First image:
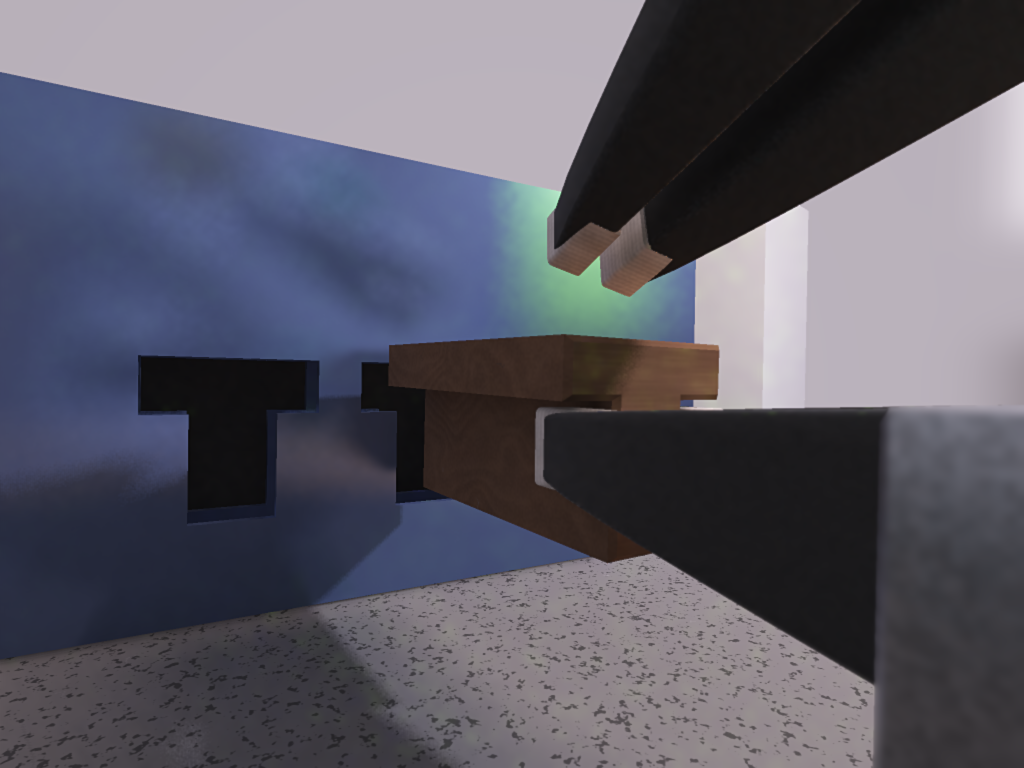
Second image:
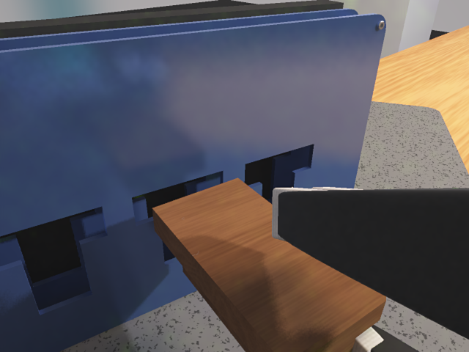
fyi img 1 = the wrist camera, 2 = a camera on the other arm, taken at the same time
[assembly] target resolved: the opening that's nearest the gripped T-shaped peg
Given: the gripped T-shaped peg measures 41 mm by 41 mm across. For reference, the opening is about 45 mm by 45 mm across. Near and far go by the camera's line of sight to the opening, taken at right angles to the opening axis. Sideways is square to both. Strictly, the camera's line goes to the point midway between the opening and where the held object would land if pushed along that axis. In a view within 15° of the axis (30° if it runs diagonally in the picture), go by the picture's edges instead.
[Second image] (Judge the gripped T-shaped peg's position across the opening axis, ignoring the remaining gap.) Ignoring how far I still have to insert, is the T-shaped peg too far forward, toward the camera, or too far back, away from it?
It's too far forward.
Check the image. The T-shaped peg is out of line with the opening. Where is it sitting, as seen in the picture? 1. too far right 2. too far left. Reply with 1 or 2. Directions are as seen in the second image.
1
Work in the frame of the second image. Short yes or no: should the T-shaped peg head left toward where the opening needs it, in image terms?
Yes
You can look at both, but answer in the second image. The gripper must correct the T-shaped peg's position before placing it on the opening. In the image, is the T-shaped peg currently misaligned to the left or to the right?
To the right
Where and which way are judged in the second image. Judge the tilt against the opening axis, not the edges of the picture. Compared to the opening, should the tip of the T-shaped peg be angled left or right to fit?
Right.
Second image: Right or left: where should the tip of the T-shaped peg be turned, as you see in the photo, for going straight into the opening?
right
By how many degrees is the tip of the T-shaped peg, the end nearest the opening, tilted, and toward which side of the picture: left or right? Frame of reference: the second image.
2° to the left
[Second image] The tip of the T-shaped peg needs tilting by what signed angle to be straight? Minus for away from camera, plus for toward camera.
-2°
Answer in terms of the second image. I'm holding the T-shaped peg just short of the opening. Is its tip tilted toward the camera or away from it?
Toward the camera.
